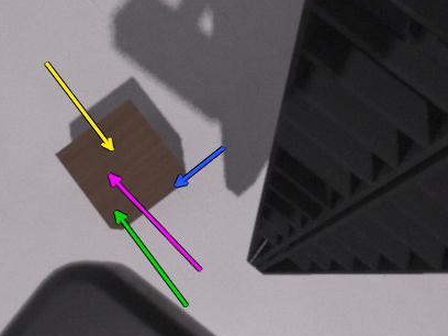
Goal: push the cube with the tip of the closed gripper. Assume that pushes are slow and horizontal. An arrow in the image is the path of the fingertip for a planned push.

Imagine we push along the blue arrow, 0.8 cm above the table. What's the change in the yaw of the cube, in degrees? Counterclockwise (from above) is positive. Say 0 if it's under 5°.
-17
